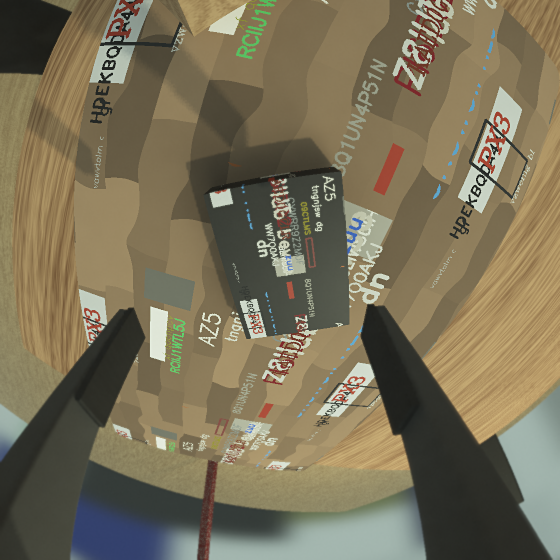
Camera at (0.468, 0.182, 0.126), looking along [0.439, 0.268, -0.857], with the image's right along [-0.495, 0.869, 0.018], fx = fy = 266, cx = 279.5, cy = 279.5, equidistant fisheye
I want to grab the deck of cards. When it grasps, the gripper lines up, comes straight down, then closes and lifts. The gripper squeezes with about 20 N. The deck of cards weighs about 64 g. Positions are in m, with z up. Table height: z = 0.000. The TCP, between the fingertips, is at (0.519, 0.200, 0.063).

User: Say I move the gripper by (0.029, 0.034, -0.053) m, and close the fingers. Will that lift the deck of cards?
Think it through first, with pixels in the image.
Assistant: Open fingertips: (222, 320) and (351, 317)
Their height above the table: 0.011 m
Way in: clear.
The fingers overlap it by 0.006 m from their tips.
Width at the pads: 0.059 m
Once gripped, the pads press on it head-on.
Weight: about 64 g
Center of mass: (286, 260), 0.036 m horizontally from the middle of where it's gripped
The pads can hold that.
Answer: Yes.

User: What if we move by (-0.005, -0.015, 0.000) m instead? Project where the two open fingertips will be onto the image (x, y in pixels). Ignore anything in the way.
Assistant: (105, 295) and (336, 291)

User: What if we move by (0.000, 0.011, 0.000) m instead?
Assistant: (168, 335) and (386, 331)

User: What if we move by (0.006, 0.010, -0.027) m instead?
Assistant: (181, 300) and (354, 297)

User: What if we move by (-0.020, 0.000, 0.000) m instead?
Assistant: (152, 278) and (403, 273)

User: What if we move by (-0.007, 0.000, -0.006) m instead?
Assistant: (151, 296) and (371, 292)

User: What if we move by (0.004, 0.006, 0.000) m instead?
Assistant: (154, 337) and (369, 334)

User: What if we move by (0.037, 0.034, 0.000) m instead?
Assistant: (199, 406) and (364, 402)

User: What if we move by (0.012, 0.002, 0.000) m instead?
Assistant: (140, 345) and (345, 346)
